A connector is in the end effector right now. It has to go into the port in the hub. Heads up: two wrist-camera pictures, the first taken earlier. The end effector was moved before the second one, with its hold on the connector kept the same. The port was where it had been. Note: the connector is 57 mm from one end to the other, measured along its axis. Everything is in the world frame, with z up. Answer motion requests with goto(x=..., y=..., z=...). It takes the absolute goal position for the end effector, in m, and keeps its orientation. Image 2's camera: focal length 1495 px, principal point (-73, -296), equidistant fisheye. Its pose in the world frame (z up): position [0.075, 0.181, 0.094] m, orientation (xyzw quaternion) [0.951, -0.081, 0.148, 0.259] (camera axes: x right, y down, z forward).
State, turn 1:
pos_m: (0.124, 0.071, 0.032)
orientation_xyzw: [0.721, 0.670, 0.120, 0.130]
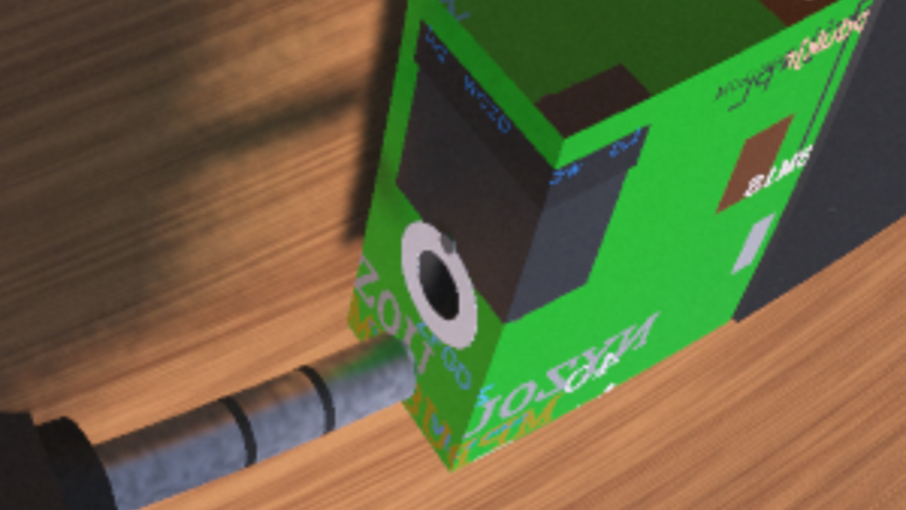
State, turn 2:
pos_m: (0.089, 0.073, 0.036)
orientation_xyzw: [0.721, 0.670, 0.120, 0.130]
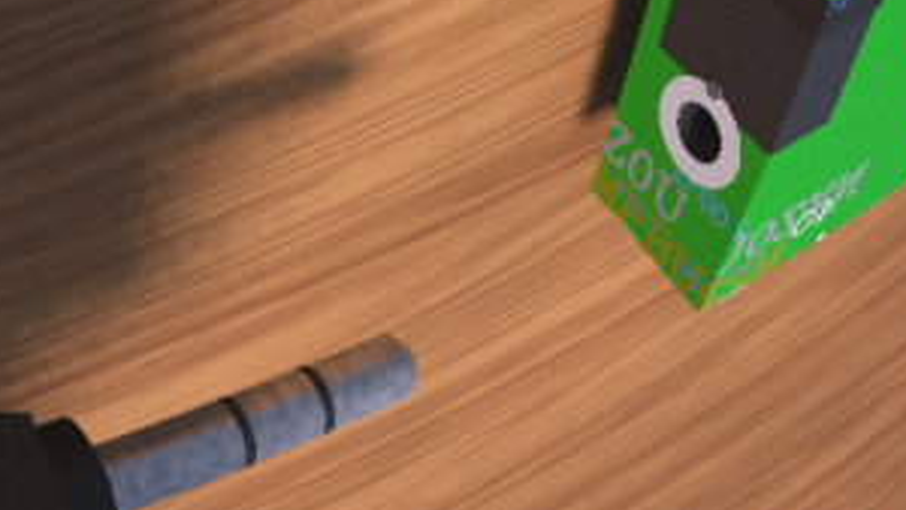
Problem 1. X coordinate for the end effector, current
0.089 m
